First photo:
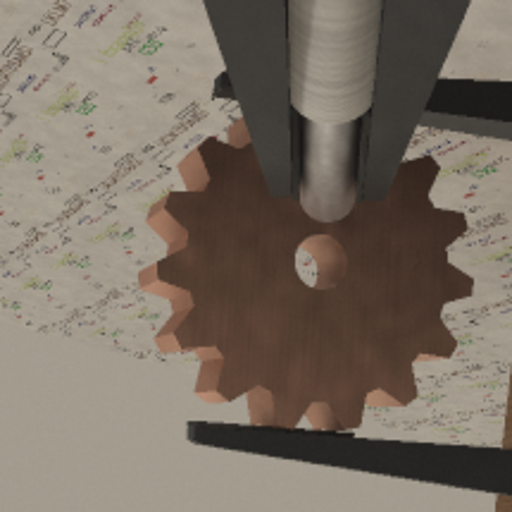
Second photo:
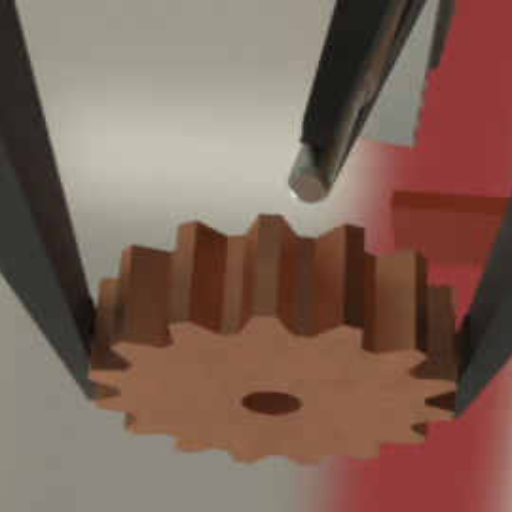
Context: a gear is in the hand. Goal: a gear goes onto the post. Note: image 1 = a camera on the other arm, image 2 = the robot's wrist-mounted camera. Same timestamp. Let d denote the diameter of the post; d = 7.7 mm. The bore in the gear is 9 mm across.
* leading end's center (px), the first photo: [321, 261]
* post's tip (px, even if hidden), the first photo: [327, 199]
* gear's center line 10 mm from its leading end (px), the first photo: [301, 268]
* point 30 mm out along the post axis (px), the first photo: [324, 271]
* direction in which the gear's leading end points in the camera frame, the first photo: [0.29, -0.13, -0.95]
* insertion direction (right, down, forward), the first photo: [-0.03, -0.36, -0.93]
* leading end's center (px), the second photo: [276, 314]
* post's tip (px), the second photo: [307, 188]
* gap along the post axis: 32 mm
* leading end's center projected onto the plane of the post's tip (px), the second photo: [320, 194]
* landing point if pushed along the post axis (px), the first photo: [323, 184]
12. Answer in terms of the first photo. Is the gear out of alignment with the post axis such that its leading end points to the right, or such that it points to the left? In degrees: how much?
right, 19 degrees
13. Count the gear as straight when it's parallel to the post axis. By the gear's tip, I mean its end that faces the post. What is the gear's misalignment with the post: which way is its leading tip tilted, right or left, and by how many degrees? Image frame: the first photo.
Right, 19 degrees
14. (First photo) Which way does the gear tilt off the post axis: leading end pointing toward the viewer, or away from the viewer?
toward
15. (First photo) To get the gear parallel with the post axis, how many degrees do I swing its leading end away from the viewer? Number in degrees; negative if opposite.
12
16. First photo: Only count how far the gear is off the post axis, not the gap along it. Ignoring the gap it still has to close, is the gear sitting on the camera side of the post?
No
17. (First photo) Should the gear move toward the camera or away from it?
toward
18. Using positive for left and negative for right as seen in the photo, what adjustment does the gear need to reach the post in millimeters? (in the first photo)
-1 mm
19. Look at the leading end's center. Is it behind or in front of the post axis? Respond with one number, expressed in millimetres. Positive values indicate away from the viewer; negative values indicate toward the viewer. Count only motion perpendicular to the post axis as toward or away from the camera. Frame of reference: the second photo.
0
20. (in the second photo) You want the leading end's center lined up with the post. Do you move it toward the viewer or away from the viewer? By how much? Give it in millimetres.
0 mm
